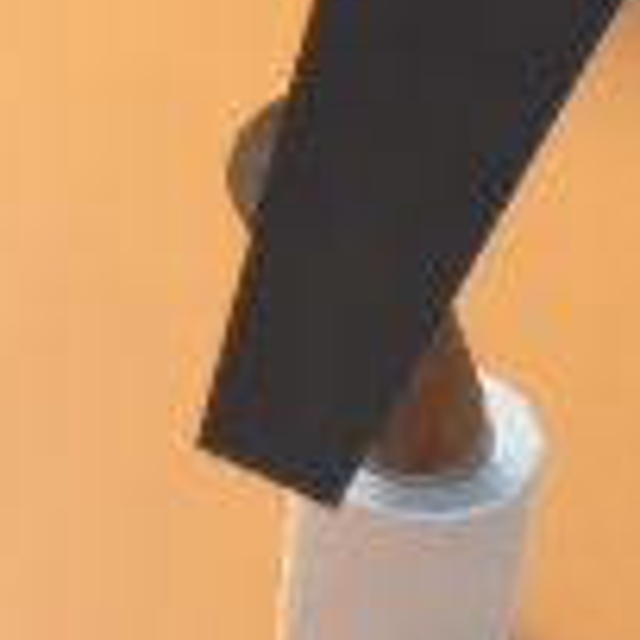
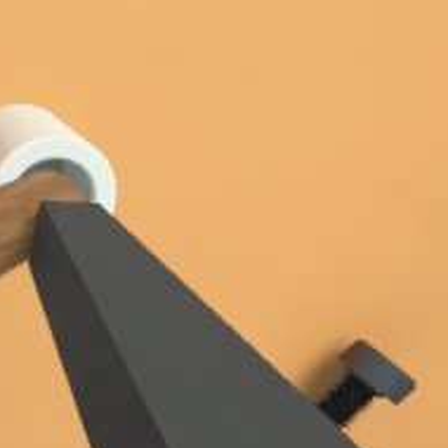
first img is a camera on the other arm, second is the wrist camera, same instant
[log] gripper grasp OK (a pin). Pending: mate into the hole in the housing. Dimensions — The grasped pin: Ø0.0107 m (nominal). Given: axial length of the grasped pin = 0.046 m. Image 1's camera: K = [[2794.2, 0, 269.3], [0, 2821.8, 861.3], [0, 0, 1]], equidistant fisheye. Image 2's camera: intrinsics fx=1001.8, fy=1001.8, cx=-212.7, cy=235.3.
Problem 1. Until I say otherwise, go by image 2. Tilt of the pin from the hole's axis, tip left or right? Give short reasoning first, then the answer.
Tip at (46, 206)
10 mm back along its center line: (24, 217)
If it were straight, that would be at (65, 228)
The difference has a component of 38.6 px left
At about 7.18 px/mm, that's 38.6 / 7.18 = 5.4 mm
Its back end leans asin(5.4 / 10) = 33° that way, so its tip points right
Answer: right
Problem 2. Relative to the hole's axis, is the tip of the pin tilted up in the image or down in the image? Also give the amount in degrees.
down, 6 degrees
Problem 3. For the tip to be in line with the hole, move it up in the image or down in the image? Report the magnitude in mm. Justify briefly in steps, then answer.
Tip at (46, 206), hole at (52, 200)
Gap along the axis ≈ 3.6 mm
Pushed straight in, it lands at (40, 199)
Its miss has a component of 0.8 px up in the image
Scale that way ≈ 6.37 px/mm
Offset = 0.8 / 6.37 = 0.1 mm
Answer: down, 0.1 mm
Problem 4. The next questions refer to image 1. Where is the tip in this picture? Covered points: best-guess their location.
(418, 410)
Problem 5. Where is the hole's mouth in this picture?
(420, 430)
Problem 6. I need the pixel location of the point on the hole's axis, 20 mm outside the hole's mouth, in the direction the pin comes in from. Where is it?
(447, 227)
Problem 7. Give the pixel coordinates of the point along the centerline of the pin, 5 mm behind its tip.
(408, 388)
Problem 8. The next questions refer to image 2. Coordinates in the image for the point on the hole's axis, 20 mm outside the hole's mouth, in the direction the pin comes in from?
(93, 244)
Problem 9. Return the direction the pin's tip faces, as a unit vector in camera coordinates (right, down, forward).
[0.52, -0.17, 0.84]
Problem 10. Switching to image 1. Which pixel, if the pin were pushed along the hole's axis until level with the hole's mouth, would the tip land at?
(413, 445)
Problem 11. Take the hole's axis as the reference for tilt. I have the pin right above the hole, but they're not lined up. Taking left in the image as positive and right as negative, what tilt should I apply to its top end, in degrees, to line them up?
-11°
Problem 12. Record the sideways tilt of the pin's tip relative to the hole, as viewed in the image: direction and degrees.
Right, 11°
